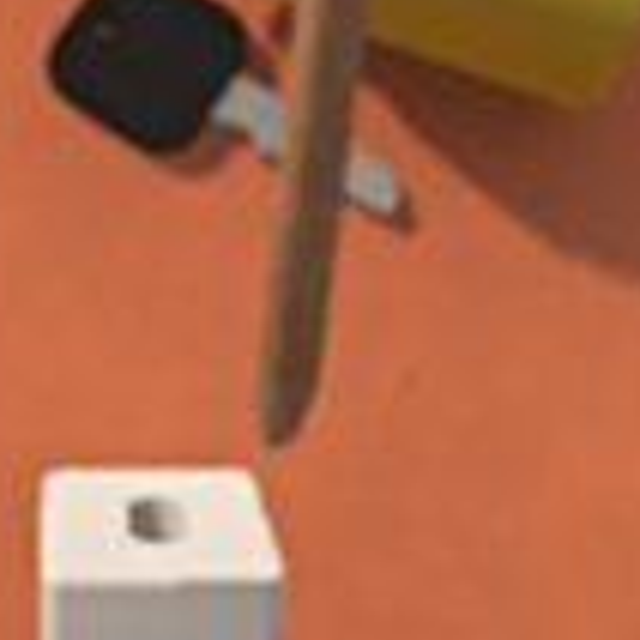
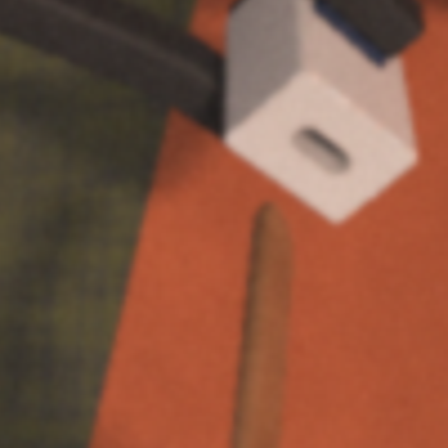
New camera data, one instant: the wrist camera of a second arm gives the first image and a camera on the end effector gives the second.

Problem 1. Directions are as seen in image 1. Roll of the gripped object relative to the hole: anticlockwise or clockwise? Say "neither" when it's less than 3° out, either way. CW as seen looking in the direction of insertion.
clockwise

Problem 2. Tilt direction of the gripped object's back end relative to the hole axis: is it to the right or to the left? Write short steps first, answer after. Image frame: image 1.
Leading end at [279, 438]
30 mm back along its center line: [325, 72]
If it were straight, that would be at [289, 69]
The difference has a component of 36.5 px to the right
At about 12.75 px/mm, that's 36.5 / 12.75 = 2.9 mm
Its back end leans asin(2.9 / 30) = 6° that way, so its leading end points to the left
Final answer: right
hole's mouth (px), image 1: [156, 519]
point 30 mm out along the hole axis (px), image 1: [161, 159]
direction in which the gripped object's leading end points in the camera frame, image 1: [-0.10, 0.97, 0.24]
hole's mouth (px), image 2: [322, 151]
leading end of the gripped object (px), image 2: [275, 214]
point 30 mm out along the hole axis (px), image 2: [331, 285]
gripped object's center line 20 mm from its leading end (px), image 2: [267, 312]
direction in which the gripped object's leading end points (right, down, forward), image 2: [0.12, -0.75, 0.66]
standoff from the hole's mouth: 7.3 mm
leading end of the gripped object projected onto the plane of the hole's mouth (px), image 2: [274, 184]
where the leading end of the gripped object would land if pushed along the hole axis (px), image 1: [276, 521]

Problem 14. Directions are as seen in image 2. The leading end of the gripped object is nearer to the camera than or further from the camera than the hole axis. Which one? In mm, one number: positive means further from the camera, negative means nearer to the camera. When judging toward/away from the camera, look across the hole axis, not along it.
6.3

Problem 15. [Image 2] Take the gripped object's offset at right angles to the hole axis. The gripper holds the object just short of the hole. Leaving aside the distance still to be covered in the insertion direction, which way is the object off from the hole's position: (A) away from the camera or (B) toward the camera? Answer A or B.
A
